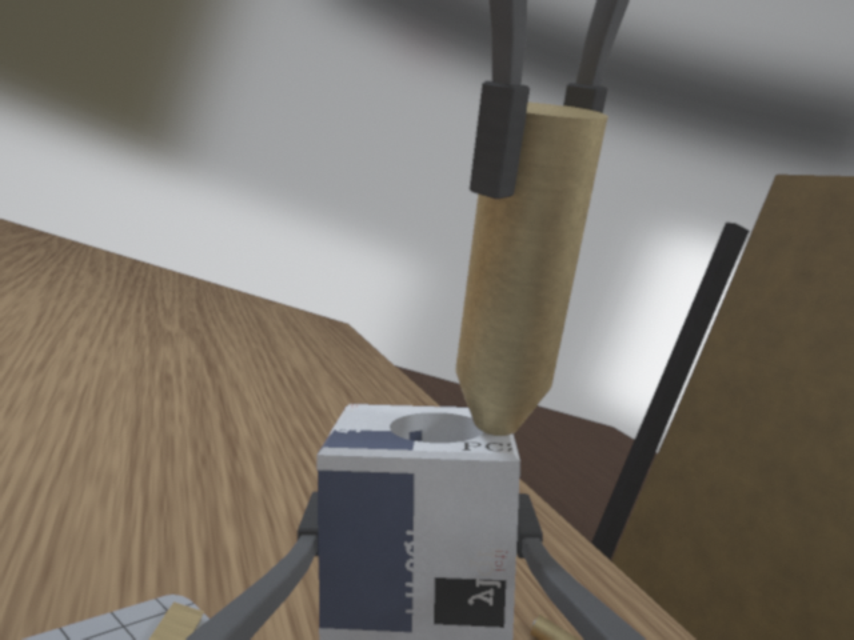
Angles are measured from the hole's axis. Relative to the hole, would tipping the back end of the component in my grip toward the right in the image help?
No
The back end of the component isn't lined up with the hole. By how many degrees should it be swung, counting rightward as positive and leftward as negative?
-5.6°
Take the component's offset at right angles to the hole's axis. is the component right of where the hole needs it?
yes
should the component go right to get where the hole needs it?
no
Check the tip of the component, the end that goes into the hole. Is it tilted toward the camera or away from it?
Away from it
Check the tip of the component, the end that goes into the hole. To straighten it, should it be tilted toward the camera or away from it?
Toward the camera
